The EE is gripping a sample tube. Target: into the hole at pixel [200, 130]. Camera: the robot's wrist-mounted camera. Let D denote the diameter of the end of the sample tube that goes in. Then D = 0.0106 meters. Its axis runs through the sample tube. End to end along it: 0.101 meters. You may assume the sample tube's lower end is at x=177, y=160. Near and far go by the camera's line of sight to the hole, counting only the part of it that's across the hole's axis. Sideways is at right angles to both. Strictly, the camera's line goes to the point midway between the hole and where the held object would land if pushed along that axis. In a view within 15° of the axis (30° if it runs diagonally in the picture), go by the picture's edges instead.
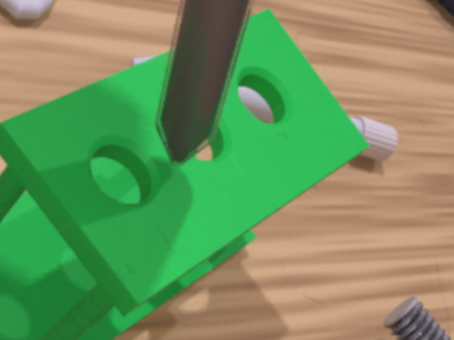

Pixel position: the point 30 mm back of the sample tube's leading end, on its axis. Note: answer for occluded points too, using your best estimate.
x=207, y=38
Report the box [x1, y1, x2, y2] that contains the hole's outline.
[173, 103, 226, 157]
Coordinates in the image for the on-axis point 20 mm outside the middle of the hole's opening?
x=259, y=68
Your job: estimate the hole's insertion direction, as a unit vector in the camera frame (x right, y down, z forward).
[-0.57, 0.37, 0.74]
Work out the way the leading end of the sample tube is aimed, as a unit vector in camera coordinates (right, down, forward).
[-0.24, 0.46, 0.85]
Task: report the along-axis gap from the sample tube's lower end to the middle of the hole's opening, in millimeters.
1.9 mm
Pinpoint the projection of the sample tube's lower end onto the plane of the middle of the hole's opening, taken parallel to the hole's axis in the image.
x=172, y=165
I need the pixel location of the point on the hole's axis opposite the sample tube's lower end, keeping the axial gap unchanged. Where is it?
x=205, y=124
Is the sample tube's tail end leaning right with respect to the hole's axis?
No
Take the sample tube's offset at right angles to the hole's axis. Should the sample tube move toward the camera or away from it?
away
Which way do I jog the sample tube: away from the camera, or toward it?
away
